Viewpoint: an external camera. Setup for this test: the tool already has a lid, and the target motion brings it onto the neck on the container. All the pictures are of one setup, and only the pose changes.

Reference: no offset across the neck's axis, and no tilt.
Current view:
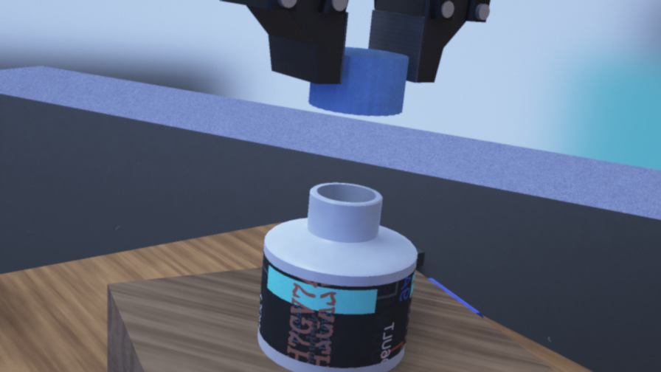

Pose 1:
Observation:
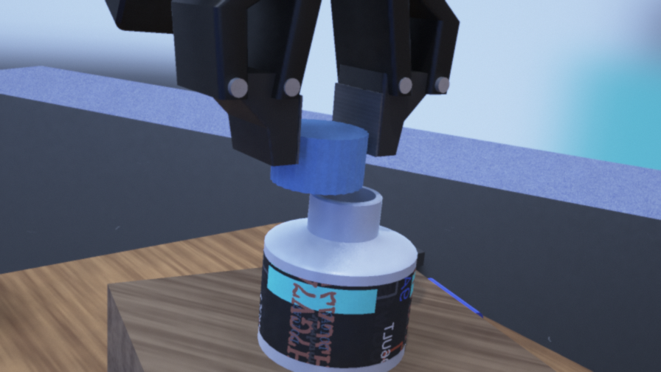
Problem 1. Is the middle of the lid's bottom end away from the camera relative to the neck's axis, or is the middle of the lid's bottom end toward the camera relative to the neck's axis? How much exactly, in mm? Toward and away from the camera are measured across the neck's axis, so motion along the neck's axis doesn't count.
Toward, 3.9 mm

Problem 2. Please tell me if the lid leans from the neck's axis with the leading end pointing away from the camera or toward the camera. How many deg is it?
0 deg
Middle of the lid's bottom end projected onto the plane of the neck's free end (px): x=315, y=193

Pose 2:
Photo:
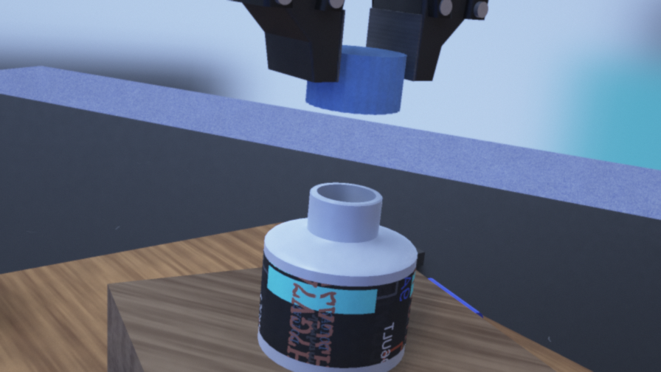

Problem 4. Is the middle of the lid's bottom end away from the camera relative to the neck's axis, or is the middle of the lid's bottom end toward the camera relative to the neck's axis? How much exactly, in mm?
Toward, 1.7 mm

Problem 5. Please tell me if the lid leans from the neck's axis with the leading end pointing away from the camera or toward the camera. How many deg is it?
0 deg
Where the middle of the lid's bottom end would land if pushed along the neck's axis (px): x=343, y=194

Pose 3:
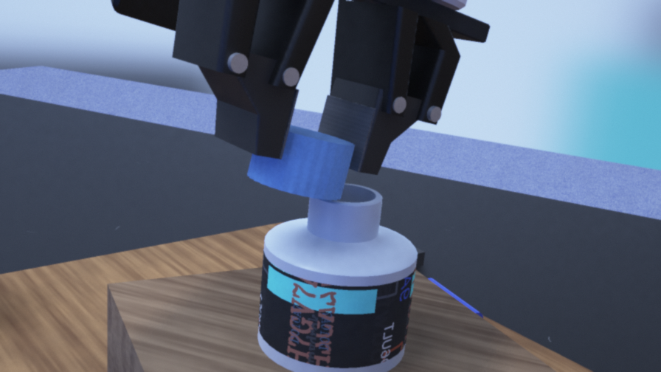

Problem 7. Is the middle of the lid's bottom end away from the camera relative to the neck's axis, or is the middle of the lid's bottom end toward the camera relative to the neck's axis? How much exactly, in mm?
Toward, 10.9 mm

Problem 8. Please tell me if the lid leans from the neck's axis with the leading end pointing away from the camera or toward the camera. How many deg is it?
Toward, 8 deg
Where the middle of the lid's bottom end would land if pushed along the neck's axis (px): x=293, y=199

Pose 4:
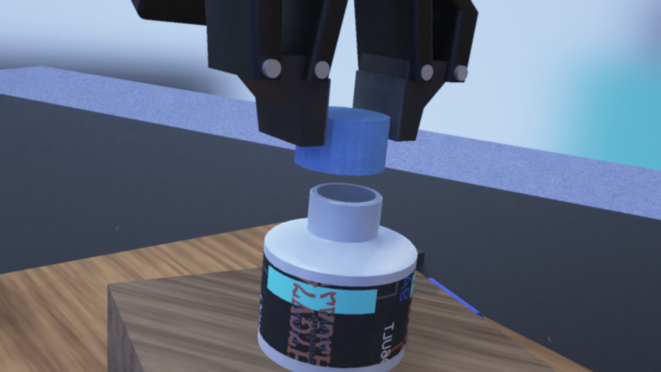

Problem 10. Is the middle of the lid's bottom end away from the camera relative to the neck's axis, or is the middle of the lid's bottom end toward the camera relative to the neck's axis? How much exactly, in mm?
Away, 3.0 mm

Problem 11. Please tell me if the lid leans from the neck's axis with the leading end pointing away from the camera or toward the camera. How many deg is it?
Toward, 2 deg
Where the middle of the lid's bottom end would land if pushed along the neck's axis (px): x=337, y=189

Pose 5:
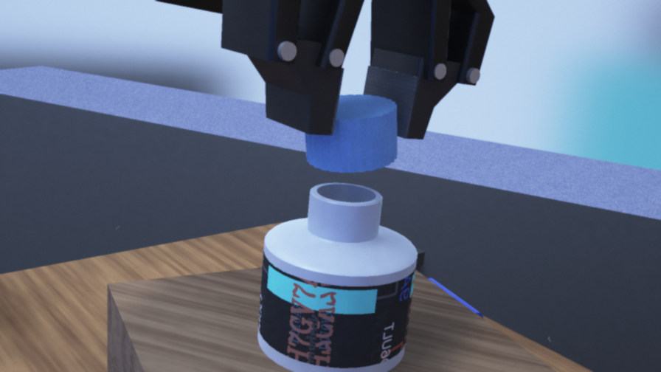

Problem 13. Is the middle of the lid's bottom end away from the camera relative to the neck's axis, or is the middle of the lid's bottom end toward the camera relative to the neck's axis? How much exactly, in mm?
Away, 3.7 mm

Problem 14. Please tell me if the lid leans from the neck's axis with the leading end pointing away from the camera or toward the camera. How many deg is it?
Away, 6 deg
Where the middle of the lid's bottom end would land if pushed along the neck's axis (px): x=348, y=189

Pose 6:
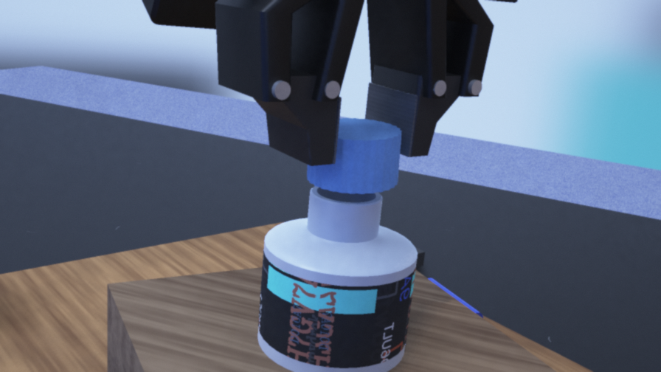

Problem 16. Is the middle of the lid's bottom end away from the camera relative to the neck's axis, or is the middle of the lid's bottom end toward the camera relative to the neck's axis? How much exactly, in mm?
Away, 1.3 mm

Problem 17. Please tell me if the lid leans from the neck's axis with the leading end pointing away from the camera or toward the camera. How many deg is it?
Away, 2 deg
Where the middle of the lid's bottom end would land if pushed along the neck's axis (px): x=350, y=192

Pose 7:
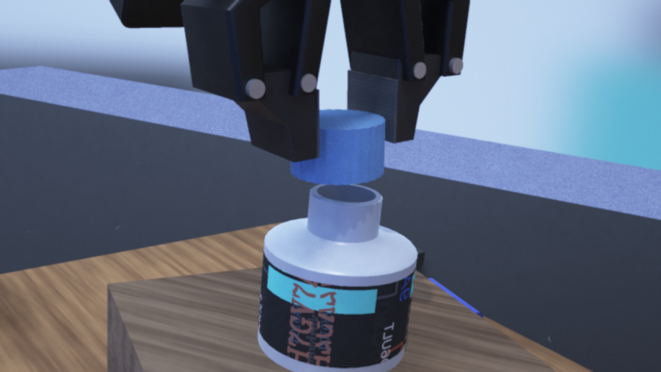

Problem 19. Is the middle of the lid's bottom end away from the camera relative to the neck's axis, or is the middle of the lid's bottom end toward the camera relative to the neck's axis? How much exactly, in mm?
Toward, 2.6 mm

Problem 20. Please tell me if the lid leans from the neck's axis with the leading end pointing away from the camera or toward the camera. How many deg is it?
Away, 2 deg
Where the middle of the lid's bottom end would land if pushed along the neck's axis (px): x=334, y=194
